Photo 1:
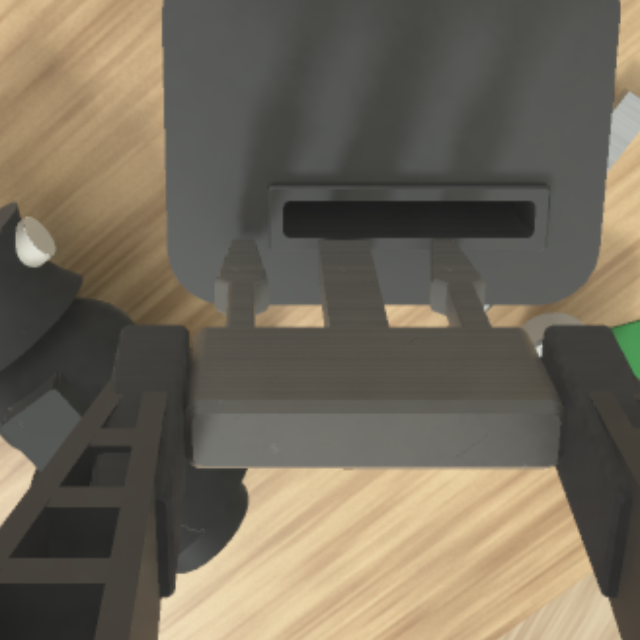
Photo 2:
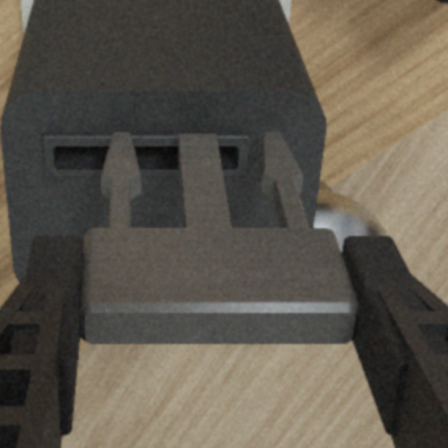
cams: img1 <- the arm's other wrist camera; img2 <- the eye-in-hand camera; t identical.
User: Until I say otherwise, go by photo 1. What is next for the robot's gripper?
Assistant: Move the held part 10.8 mm right and 2.1 mm towards the camera. Then guide it straight in.
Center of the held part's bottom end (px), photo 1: [342, 255]
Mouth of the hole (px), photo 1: [409, 219]
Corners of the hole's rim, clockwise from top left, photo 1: [283, 200], [536, 200], [533, 238], [283, 238]
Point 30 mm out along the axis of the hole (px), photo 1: [441, 312]
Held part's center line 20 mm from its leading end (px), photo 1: [354, 318]
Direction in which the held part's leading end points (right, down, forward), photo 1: [0.00, -0.26, 0.97]
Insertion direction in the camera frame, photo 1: [0.00, -0.26, 0.97]
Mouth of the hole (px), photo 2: [146, 158]
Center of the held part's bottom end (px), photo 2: [196, 143]
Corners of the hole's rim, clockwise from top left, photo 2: [52, 145], [239, 145], [237, 170], [54, 170]
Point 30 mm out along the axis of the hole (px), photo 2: [148, 260]
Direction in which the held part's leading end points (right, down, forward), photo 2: [0.00, -0.47, 0.88]
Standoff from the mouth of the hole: 2.0 mm
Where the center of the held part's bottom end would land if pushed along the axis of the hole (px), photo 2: [196, 137]
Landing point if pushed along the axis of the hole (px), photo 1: [341, 250]
